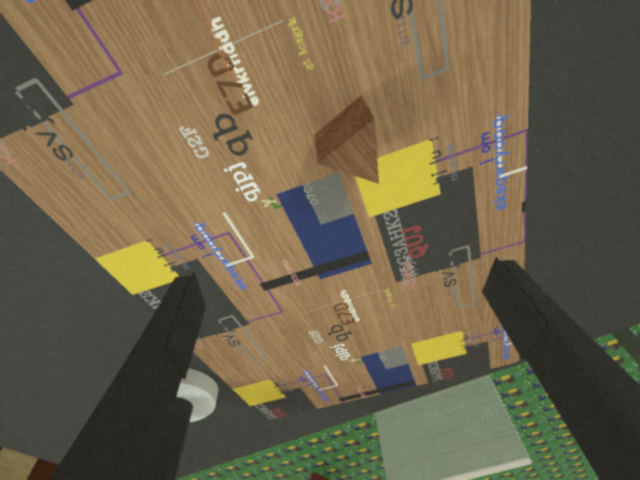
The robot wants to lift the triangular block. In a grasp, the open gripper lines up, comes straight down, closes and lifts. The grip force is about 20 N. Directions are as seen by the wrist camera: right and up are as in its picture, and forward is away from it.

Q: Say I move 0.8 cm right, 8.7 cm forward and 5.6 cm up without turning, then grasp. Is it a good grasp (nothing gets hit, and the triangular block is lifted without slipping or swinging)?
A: Yes

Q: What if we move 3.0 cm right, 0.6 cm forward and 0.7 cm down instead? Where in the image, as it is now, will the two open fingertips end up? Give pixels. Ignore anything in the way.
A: (303, 308) and (573, 294)

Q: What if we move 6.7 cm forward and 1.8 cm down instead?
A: (248, 306) and (421, 297)

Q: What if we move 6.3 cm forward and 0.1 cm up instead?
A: (247, 268) and (423, 259)

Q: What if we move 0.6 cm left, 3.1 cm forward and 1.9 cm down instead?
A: (213, 325) and (433, 313)
